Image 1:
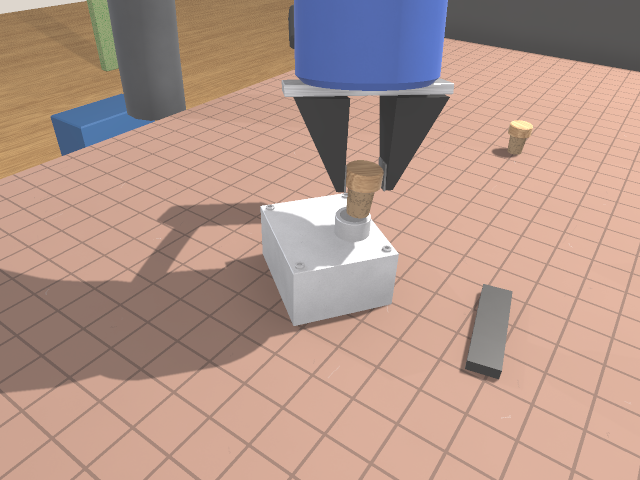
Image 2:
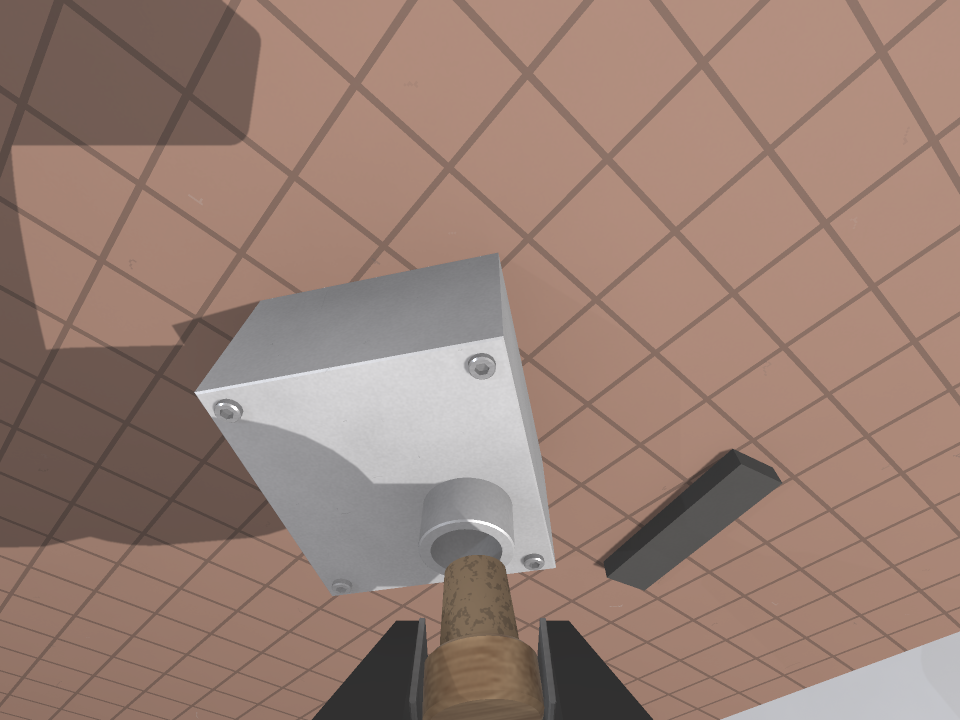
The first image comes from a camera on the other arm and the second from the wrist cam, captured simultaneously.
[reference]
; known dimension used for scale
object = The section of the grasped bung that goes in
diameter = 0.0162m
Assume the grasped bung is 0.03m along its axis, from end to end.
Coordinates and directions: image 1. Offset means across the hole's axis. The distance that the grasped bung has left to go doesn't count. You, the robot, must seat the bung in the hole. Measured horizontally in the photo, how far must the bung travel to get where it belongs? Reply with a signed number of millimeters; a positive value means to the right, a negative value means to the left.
-2.6 mm
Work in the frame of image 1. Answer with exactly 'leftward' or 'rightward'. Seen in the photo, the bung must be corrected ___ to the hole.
leftward
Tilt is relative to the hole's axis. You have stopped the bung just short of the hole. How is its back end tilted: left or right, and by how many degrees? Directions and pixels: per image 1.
Right, 4°
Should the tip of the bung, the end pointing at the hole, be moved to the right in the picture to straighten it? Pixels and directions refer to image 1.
Yes
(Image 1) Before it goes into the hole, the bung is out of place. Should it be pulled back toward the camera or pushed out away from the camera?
Pushed out
